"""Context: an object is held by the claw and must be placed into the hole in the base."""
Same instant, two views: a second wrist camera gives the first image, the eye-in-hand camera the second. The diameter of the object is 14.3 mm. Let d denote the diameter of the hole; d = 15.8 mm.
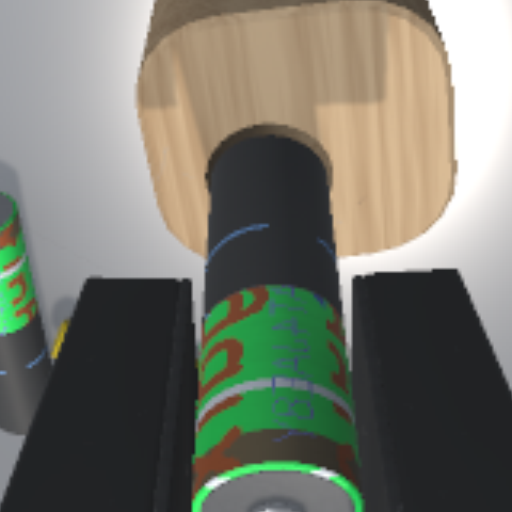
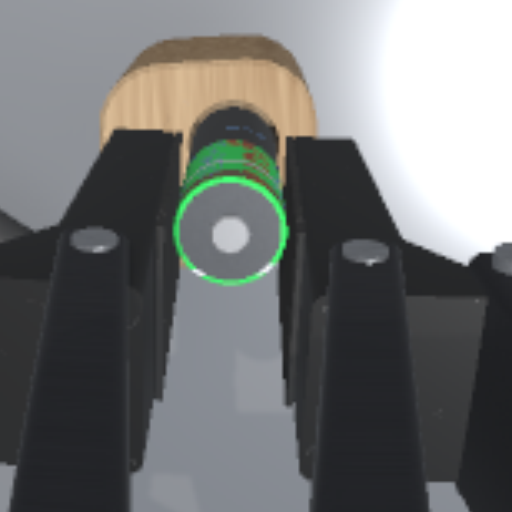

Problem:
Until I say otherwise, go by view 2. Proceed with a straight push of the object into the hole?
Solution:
Yes. It's lined up and straight, so push it straight in.
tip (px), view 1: (269, 182)
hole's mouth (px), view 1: (269, 177)
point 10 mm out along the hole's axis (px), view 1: (270, 226)
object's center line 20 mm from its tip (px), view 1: (272, 288)
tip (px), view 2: (233, 147)
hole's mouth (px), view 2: (233, 145)
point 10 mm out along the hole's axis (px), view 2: (233, 158)
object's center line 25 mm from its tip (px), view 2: (232, 183)
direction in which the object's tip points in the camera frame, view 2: [-0.03, -0.14, 0.99]
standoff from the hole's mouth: 0.0011 m
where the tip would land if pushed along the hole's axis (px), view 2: (233, 145)
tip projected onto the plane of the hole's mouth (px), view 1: (269, 177)

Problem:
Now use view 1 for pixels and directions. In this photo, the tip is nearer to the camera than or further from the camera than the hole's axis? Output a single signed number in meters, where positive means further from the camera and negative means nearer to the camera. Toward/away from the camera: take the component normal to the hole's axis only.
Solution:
-0.0001

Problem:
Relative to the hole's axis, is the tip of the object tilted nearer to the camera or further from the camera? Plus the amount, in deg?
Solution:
0°
